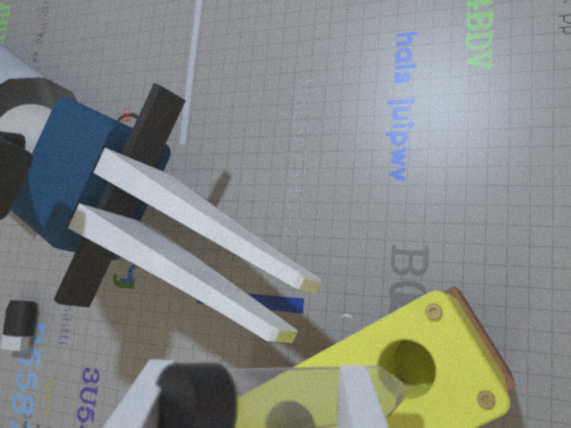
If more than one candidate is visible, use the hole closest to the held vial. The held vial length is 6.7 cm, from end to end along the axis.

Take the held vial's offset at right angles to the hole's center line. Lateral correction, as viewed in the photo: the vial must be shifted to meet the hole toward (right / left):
Left
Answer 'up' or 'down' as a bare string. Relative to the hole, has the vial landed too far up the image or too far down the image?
down
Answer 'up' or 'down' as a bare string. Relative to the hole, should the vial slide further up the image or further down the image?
up
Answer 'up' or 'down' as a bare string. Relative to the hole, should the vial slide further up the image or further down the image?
up
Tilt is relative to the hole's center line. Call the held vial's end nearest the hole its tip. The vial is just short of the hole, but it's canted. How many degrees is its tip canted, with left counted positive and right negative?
-28°
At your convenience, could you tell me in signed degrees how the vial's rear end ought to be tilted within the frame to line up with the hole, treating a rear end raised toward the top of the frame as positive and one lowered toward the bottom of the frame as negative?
-3°
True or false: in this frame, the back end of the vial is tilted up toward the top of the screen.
True
